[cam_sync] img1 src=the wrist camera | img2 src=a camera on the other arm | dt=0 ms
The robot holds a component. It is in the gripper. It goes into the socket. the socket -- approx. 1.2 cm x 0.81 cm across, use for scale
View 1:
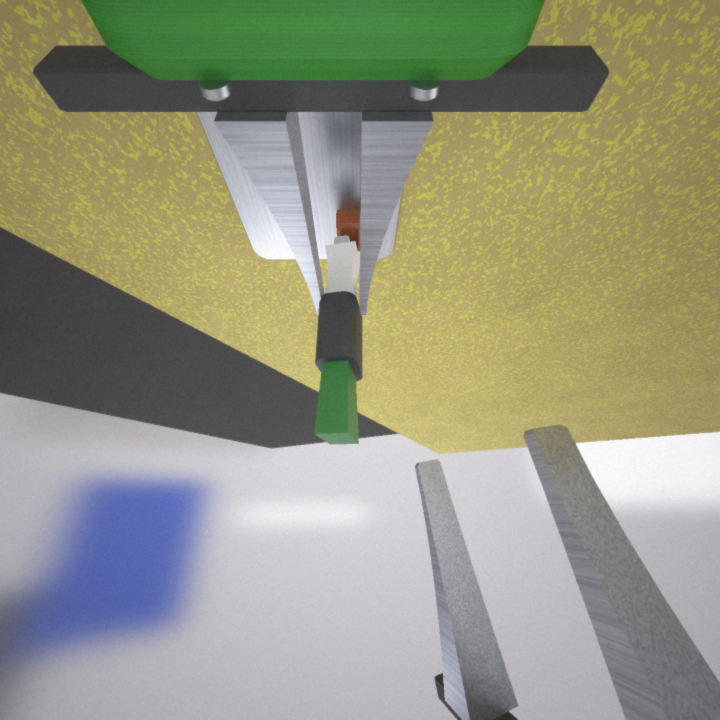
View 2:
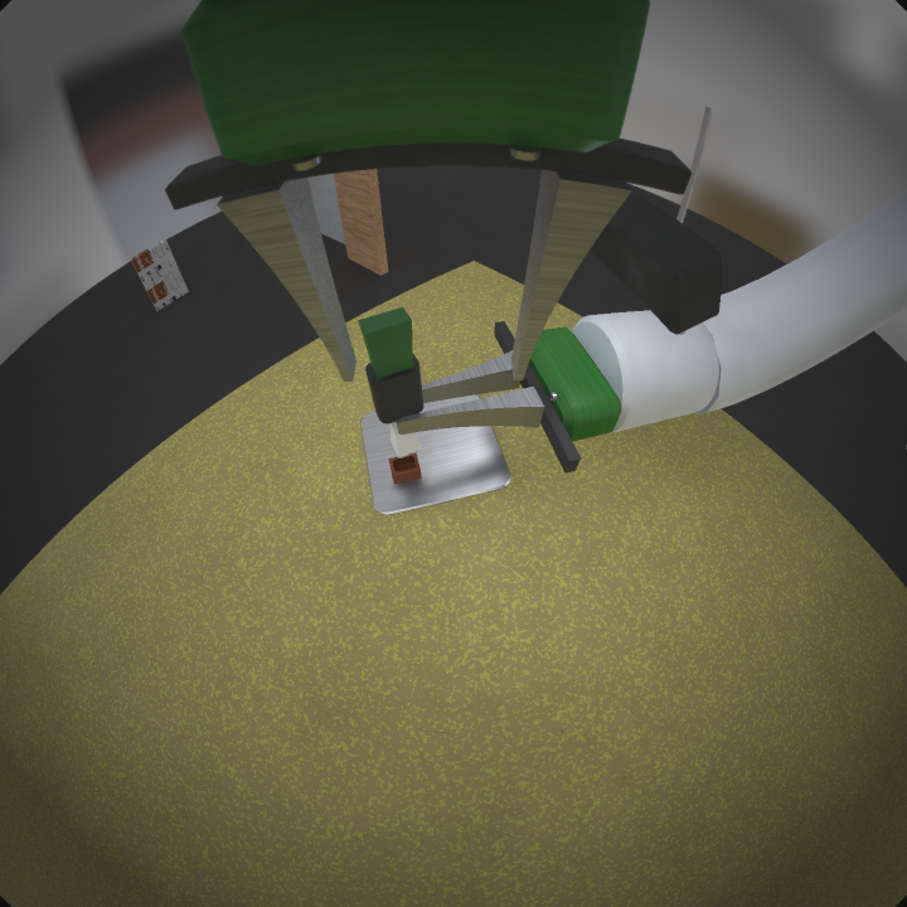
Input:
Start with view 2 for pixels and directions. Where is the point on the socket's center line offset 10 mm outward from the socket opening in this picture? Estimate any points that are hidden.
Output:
(402, 453)
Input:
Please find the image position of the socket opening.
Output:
(404, 463)
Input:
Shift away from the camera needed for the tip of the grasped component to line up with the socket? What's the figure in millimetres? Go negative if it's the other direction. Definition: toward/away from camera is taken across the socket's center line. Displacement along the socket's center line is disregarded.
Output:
-2.6
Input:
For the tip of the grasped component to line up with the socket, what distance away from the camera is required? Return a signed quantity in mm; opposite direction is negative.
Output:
-2.6
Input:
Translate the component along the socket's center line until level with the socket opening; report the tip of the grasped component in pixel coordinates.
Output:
(408, 458)
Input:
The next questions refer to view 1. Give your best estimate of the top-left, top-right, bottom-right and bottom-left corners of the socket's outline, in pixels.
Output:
(340, 227), (358, 227), (358, 249), (341, 249)
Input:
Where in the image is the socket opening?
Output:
(349, 238)
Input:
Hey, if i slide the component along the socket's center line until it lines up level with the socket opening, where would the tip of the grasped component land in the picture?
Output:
(343, 233)
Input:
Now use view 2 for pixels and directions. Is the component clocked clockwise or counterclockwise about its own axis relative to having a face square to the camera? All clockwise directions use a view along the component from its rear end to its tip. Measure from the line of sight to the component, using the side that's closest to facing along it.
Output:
counterclockwise
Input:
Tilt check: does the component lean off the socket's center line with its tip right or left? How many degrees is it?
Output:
0°
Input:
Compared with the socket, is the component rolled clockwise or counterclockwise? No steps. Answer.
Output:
counterclockwise
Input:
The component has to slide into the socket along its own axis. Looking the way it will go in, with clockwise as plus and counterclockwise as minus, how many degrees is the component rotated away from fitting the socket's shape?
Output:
-10°
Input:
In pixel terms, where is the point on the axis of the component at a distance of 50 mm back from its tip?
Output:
(395, 383)
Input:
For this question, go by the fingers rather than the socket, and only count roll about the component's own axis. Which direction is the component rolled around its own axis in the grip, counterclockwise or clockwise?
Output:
counterclockwise
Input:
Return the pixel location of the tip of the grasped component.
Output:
(407, 450)
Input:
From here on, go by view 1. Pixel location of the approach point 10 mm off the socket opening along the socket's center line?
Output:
(349, 255)
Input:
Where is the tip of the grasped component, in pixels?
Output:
(343, 245)
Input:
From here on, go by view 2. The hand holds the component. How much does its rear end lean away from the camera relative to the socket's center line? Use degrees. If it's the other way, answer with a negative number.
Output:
0
